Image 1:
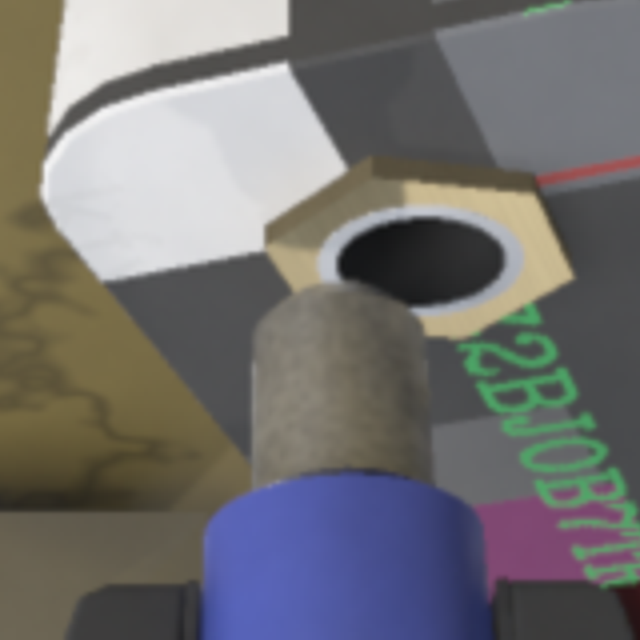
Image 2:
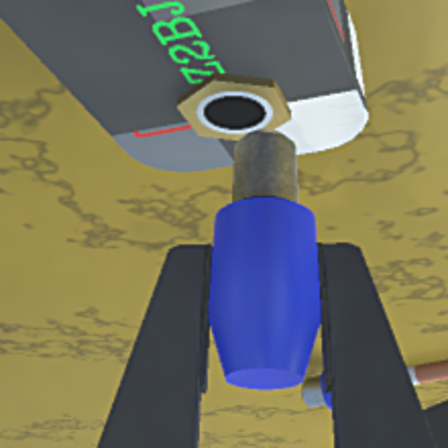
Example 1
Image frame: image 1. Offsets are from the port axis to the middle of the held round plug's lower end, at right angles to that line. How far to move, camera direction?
1.8 mm away from the camera.

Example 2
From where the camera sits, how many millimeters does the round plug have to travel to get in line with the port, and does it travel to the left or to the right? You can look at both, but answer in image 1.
5.5 mm, to the right

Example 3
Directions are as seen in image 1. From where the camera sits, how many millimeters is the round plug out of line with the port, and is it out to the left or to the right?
5.5 mm, to the left

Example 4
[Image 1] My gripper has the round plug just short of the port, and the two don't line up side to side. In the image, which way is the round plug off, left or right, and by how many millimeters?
Left, 5.5 mm
